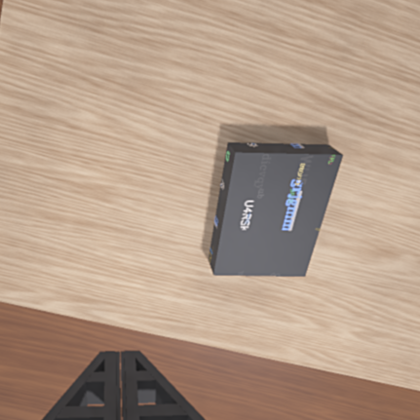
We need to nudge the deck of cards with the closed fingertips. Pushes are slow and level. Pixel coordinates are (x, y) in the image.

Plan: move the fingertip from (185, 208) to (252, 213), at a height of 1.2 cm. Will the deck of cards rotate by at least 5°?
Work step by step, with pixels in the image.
In the image, it goes mostly right.
The center of mass is at (268, 213).
The push's line passes through the center of mass.
Pushing right, through the center of mass, slides it with almost no turn.
Answer: No.
